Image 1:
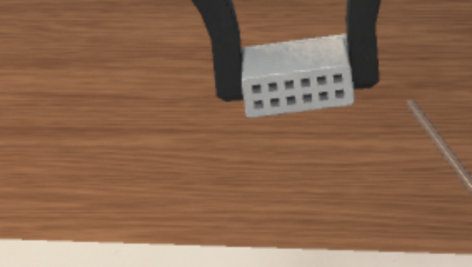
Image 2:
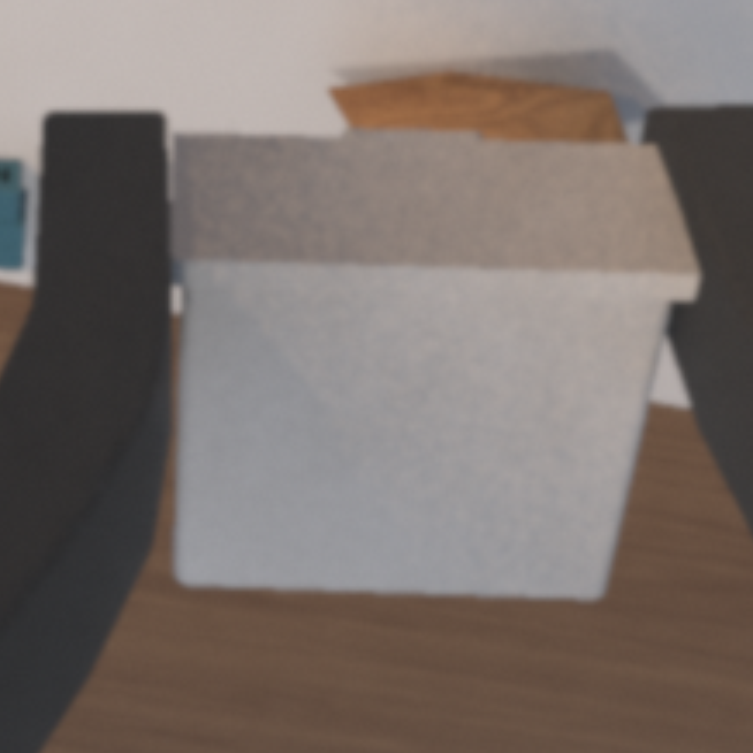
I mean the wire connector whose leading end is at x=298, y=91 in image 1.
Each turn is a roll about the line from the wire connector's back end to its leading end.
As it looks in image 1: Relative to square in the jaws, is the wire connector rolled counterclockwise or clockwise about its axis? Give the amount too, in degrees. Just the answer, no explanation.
Counterclockwise, 2°

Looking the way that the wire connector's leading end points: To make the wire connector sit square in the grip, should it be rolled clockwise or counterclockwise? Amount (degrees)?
Counterclockwise, 2°
